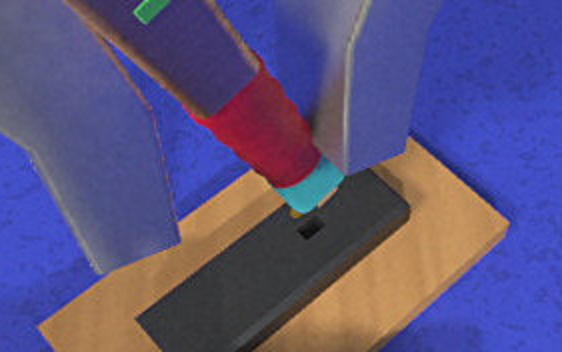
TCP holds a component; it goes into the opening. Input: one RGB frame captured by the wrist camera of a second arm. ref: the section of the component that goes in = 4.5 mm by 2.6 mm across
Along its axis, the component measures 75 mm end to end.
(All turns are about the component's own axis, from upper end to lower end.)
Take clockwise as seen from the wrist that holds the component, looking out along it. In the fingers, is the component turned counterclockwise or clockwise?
Counterclockwise
